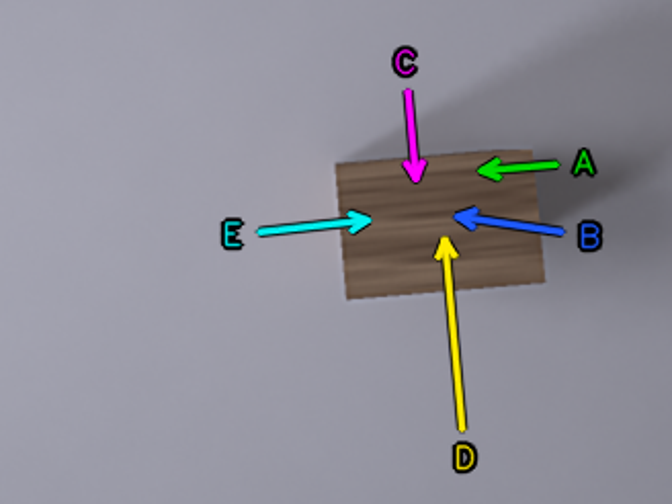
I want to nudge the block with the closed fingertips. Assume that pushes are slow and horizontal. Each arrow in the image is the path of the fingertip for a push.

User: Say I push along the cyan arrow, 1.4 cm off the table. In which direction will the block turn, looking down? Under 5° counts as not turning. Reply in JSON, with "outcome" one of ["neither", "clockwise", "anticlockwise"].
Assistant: {"outcome": "neither"}
